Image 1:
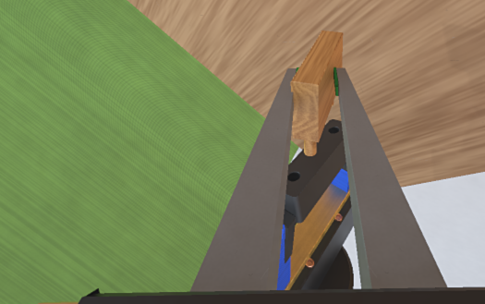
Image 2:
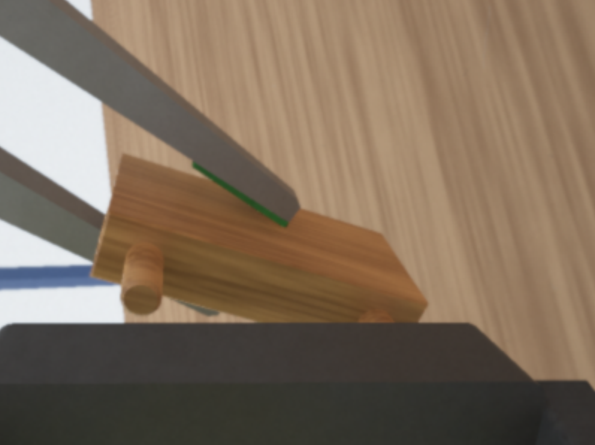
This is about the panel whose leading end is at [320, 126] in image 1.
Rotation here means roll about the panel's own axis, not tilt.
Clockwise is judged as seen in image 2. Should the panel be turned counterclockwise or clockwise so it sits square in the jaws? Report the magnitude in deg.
clockwise, 15 deg
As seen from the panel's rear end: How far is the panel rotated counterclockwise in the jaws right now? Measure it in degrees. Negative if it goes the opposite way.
-15
